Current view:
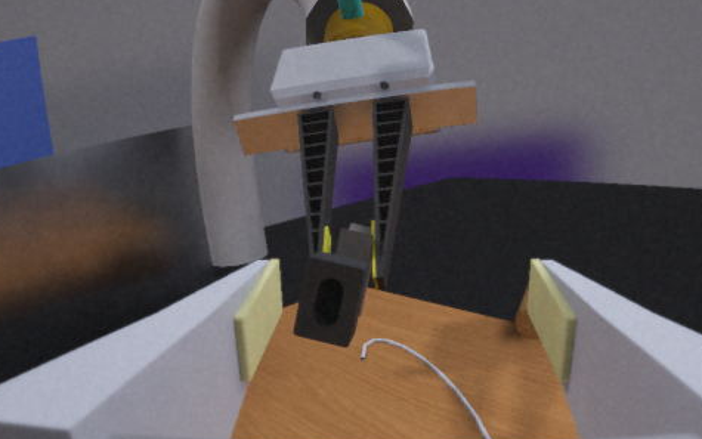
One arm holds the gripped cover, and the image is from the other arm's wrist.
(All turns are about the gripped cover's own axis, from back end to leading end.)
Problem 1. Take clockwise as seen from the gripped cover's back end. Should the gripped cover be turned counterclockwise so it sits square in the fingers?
no
